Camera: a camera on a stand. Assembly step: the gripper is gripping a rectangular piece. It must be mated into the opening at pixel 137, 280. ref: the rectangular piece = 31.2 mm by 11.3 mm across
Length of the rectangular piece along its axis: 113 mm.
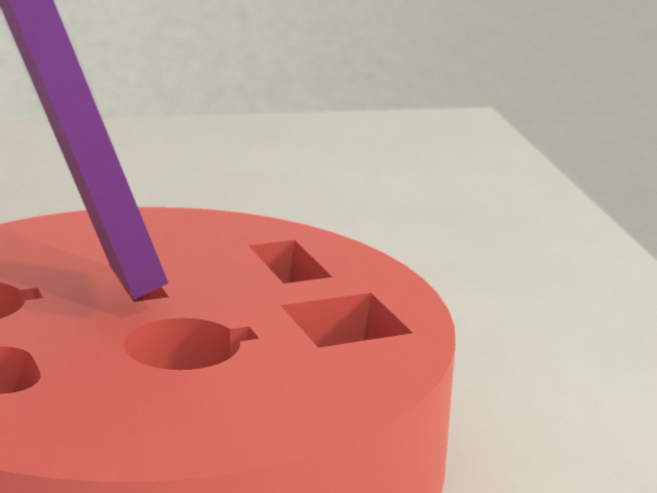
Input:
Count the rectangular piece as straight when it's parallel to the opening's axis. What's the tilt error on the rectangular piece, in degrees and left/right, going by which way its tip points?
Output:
19.7° right
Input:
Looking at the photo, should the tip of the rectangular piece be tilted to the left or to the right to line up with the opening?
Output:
To the left.
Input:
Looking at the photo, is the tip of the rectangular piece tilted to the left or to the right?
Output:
To the right.
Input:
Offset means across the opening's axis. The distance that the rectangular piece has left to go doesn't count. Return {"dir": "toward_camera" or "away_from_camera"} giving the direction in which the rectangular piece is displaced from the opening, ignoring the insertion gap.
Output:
{"dir": "toward_camera"}
